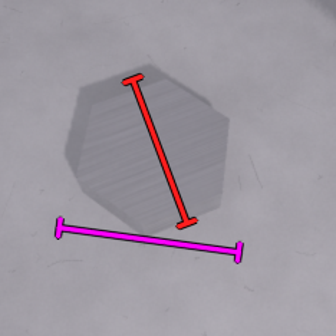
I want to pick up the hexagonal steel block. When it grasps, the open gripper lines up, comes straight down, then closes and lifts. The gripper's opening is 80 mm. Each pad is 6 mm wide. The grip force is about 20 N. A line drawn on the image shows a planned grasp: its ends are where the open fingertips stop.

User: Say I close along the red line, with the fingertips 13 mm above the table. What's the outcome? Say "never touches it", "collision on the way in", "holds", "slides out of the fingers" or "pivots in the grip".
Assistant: holds
